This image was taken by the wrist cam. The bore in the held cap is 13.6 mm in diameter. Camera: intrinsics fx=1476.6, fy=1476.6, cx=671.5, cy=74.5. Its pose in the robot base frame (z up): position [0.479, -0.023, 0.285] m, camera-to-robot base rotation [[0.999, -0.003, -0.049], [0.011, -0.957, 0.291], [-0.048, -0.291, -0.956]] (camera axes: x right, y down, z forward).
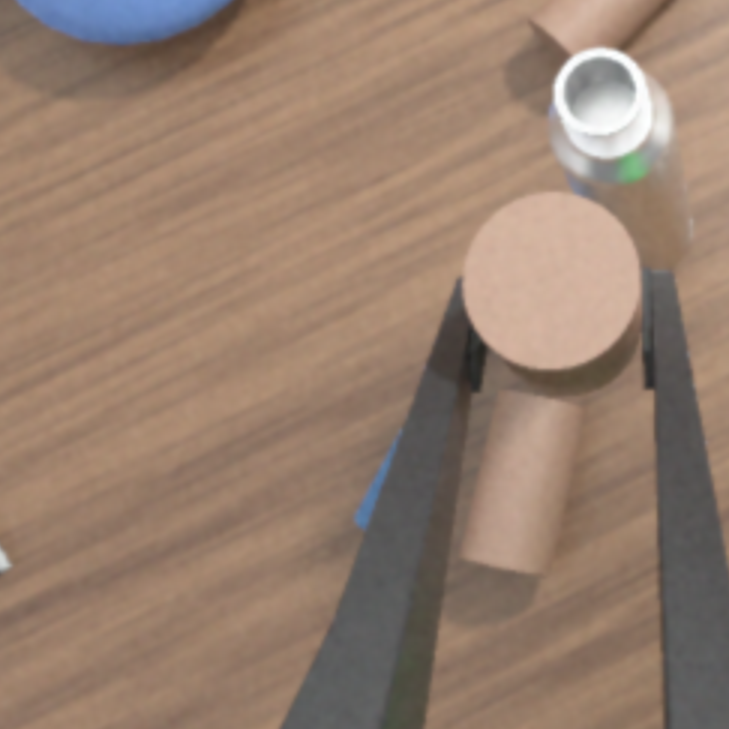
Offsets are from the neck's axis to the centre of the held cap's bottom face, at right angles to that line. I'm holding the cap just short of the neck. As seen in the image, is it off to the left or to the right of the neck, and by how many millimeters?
To the left, 1 mm
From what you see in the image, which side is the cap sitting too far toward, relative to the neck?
The left
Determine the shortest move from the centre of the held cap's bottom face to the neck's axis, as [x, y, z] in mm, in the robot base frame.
[0.5, 33.6, 0.0]
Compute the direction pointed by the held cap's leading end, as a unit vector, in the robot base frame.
[-0.06, 0.00, -1.00]
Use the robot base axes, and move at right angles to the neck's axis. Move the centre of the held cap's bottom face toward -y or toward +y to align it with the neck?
+y
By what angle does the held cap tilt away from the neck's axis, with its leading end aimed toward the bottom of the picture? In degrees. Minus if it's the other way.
0
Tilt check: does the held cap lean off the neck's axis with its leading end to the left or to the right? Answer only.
Left
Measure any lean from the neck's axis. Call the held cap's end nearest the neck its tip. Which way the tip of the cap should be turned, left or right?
It should be turned to the right.
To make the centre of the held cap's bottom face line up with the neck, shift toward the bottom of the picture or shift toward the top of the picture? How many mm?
Up, 34 mm
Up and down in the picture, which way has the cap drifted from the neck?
Down
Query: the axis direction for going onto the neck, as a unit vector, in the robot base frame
[0.00, 0.00, -1.00]
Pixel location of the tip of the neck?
(599, 91)
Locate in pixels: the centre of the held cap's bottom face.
(568, 321)
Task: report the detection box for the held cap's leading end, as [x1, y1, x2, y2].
[495, 249, 642, 396]
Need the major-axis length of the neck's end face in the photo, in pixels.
91 px
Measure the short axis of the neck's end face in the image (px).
87 px
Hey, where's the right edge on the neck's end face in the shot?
(645, 90)
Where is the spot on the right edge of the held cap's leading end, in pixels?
(642, 322)
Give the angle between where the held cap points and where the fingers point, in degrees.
39 degrees
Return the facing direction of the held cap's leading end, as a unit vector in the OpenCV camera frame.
[-0.01, 0.29, 0.96]
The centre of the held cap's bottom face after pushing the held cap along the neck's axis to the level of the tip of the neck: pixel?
(589, 345)
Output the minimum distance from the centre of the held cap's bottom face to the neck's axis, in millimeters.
34 mm
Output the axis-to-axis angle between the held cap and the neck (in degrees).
3 degrees
